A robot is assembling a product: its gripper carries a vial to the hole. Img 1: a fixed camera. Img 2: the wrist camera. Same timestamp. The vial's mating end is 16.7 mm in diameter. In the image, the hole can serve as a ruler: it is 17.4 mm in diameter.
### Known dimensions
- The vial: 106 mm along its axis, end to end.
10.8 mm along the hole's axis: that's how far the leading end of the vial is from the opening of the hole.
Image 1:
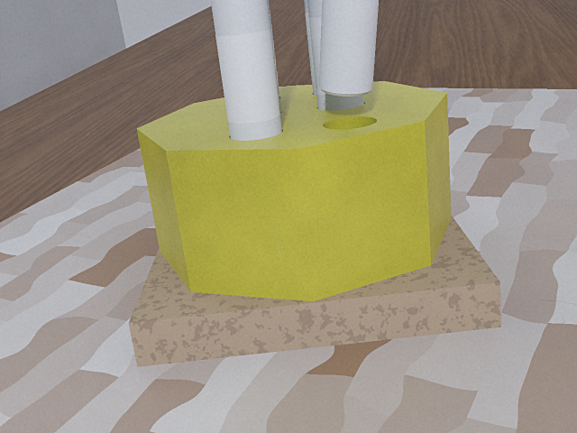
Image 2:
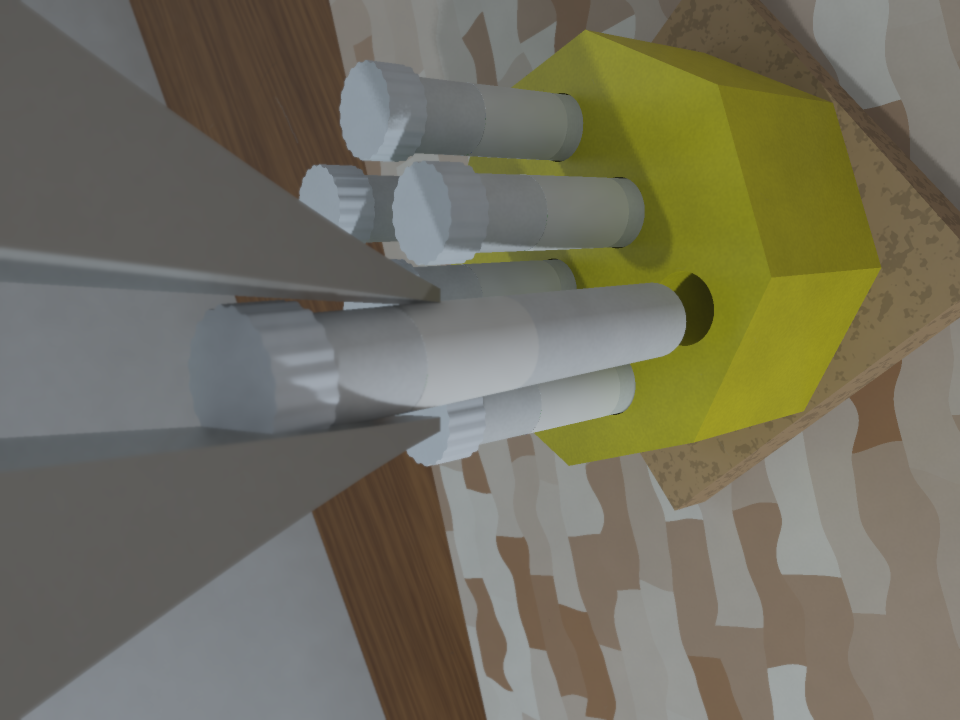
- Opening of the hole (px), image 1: (349, 122)
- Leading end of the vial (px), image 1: (345, 90)
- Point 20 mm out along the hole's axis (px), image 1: (344, 59)
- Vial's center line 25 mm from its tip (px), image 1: (349, 7)
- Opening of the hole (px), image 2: (682, 308)
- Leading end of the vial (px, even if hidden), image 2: (654, 319)
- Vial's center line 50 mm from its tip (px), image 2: (510, 342)
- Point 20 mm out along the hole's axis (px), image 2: (624, 315)
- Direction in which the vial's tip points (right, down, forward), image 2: [0.67, -0.11, 0.74]
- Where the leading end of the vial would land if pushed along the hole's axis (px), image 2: (684, 316)
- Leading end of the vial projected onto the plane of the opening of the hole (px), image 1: (348, 124)

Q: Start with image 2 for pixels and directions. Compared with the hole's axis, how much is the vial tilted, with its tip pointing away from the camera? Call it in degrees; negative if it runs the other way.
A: 9

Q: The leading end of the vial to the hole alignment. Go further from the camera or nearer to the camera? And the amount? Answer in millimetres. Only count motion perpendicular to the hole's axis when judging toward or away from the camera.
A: Further, 0.4 mm

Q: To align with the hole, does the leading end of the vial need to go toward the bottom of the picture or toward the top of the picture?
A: Up

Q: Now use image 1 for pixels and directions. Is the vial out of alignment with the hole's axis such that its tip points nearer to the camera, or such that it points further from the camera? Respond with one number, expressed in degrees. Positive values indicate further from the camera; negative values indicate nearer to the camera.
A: 5

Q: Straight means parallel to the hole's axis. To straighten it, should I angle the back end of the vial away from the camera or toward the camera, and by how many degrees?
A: Away from the camera, 5 degrees

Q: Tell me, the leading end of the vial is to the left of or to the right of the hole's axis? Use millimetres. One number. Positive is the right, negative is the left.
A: -0.5

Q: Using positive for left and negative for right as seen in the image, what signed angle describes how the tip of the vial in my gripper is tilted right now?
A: 8°

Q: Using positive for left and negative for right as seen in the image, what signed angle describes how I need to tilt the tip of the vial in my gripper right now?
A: -8°
